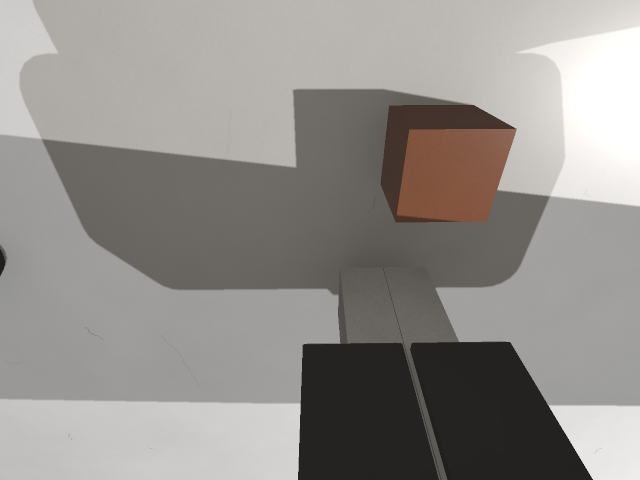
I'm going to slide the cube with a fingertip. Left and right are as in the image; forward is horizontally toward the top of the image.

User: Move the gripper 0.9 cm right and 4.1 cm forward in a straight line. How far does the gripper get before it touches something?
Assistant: About 2.7 cm
